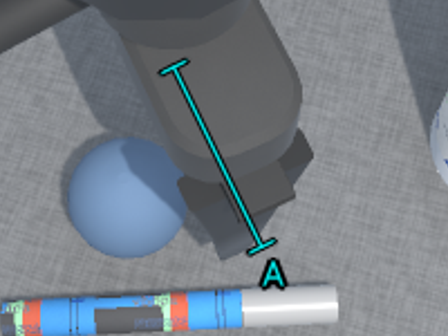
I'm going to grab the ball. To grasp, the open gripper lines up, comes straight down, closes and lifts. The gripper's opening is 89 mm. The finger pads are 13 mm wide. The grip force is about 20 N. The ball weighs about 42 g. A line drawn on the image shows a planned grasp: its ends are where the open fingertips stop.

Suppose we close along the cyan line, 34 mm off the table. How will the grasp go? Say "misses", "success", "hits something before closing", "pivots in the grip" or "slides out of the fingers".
misses
